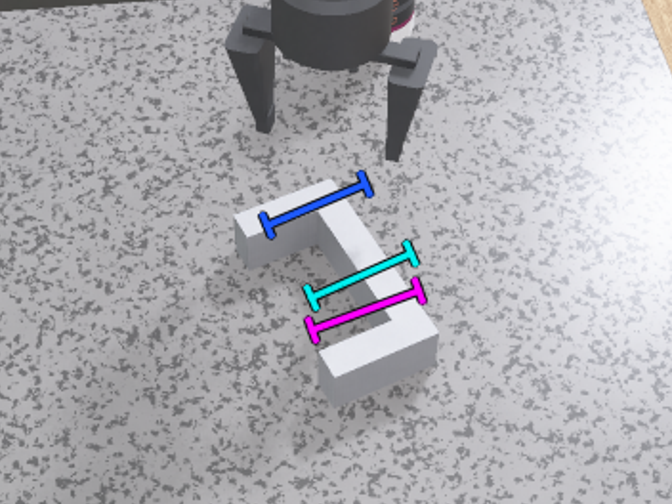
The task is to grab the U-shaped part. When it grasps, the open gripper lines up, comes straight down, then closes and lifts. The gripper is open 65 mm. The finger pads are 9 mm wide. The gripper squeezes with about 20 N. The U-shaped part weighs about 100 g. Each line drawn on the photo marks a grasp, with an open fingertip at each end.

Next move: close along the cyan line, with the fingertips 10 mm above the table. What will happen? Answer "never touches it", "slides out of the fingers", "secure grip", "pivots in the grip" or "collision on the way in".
secure grip
